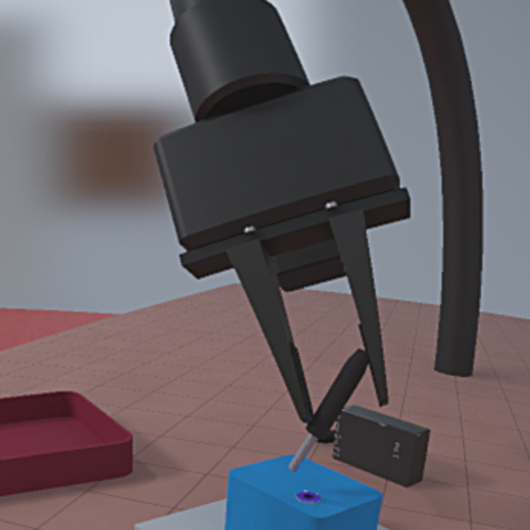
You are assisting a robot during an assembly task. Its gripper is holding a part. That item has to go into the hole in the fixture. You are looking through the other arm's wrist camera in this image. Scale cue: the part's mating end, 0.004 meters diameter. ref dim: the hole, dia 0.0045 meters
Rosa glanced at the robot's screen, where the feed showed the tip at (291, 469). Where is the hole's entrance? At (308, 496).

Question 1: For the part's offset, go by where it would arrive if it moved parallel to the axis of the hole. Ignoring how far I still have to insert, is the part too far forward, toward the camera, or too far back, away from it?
It's too far back.
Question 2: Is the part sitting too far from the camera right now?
Yes
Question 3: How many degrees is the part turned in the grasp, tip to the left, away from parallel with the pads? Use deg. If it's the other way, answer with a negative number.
46
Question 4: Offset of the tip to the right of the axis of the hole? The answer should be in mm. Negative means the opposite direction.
-7.9
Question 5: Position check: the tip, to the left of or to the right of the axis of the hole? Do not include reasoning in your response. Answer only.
left
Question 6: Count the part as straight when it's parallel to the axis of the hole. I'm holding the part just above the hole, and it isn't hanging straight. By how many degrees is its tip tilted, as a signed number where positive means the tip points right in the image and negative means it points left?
-25°
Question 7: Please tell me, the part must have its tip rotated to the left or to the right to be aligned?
To the right.
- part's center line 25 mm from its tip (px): (324, 418)
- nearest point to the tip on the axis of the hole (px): (311, 477)
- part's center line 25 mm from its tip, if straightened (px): (297, 410)
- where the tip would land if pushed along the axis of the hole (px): (289, 489)
